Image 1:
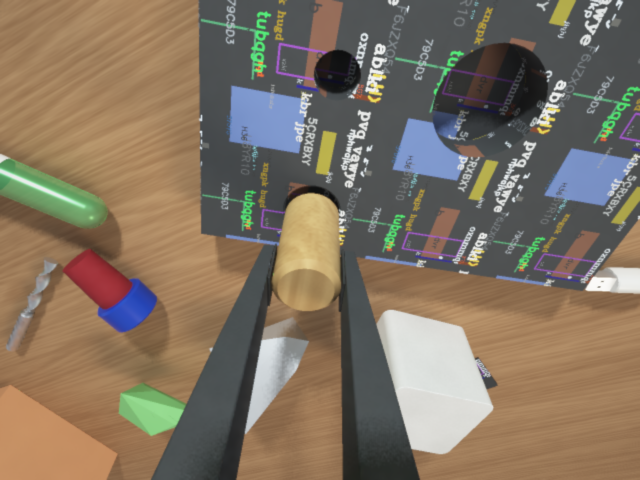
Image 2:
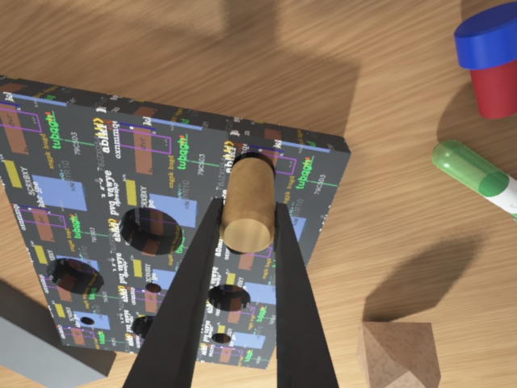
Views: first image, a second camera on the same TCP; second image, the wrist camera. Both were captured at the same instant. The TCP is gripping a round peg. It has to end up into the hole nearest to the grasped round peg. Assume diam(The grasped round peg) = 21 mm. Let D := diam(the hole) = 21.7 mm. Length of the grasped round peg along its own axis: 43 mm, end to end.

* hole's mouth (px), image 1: (311, 211)
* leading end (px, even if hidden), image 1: (312, 214)
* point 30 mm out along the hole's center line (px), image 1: (308, 257)
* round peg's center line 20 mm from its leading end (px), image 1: (309, 244)
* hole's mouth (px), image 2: (252, 172)
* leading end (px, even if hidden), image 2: (252, 174)
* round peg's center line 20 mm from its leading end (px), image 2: (250, 199)
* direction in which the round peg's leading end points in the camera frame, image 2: [0.03, -0.57, 0.82]
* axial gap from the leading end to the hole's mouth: 2 mm
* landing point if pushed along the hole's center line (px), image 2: (252, 172)
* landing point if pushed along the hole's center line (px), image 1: (312, 211)
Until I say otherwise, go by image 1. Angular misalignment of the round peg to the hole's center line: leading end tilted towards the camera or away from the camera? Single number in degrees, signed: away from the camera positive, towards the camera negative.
0
